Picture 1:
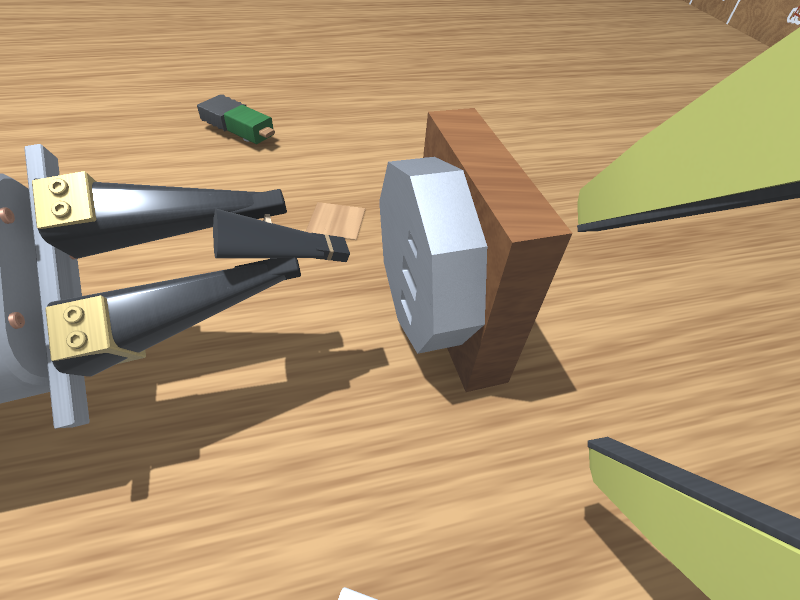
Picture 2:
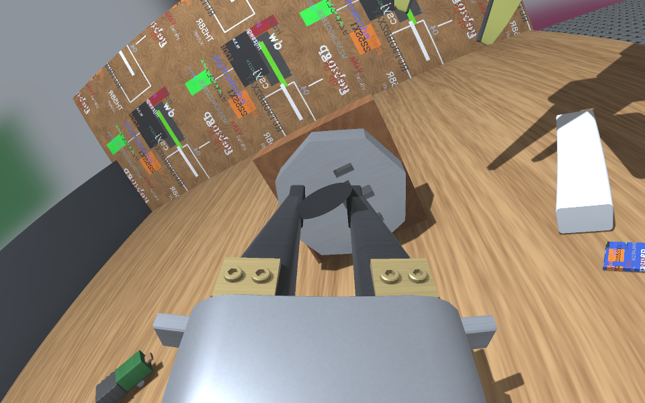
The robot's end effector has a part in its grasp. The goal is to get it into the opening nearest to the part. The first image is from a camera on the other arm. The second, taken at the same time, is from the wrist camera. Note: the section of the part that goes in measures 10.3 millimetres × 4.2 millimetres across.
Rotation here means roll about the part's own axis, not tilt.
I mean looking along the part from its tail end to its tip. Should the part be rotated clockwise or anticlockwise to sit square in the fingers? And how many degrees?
Clockwise, 29.0 degrees

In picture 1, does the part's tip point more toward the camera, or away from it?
Away

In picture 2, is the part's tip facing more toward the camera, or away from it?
Away
